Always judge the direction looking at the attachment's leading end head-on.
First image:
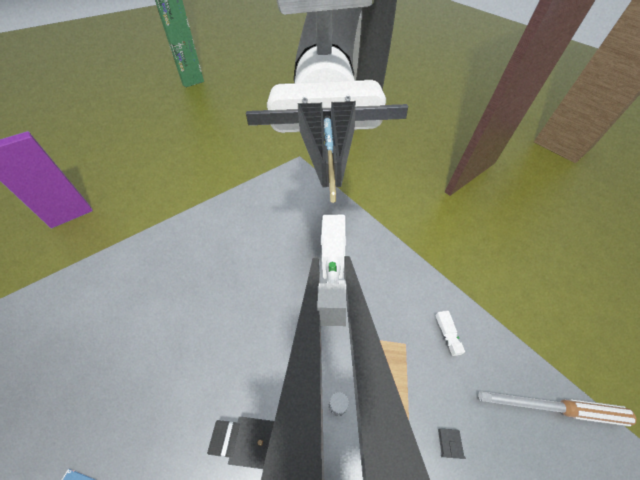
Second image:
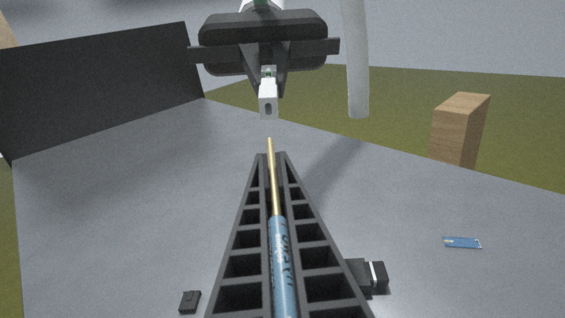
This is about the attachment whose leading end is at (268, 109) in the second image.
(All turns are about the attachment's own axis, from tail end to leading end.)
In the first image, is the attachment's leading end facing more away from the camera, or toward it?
Away

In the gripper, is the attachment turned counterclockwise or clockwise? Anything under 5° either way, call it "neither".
neither

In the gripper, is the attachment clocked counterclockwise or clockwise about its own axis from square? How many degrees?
0°
